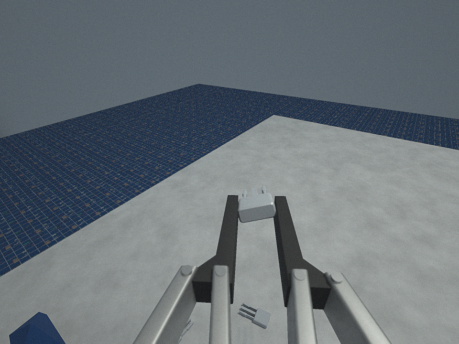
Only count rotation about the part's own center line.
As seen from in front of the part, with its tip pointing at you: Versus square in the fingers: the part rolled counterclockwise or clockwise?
Clockwise
